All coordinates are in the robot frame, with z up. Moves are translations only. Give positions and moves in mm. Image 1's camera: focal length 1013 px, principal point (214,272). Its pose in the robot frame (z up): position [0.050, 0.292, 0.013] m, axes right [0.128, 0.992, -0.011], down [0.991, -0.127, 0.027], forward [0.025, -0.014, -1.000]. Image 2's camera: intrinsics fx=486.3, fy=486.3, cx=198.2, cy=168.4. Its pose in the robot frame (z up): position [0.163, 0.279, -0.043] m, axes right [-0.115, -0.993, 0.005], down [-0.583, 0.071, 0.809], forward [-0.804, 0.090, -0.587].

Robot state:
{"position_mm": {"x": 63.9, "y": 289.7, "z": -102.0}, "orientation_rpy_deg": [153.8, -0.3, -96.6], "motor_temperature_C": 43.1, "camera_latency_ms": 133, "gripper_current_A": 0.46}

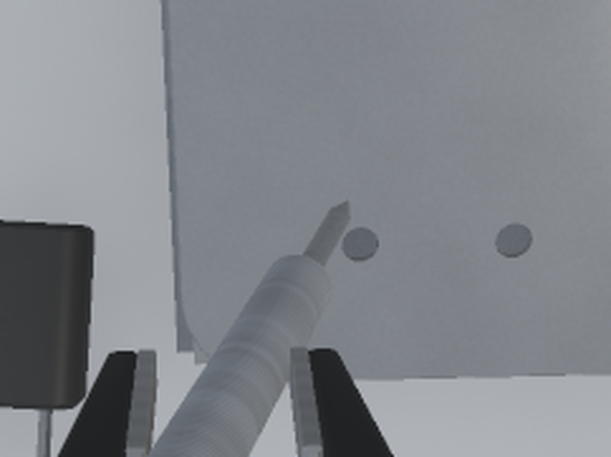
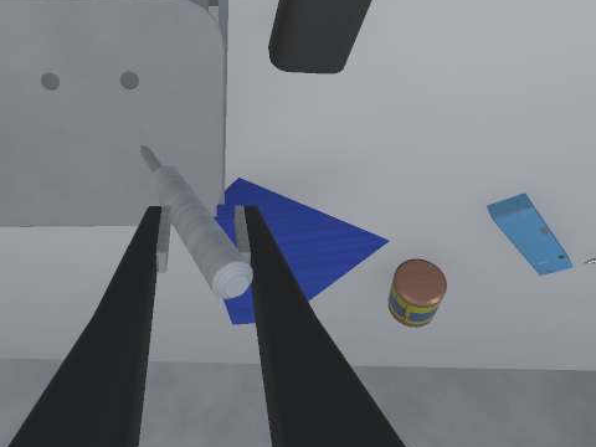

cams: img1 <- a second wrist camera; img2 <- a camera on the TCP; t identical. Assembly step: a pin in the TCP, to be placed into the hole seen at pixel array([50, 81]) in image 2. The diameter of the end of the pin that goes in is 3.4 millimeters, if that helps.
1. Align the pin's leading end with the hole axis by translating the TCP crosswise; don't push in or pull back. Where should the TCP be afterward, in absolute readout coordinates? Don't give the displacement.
{"x": 80.2, "y": 319.2, "z": -107.2}
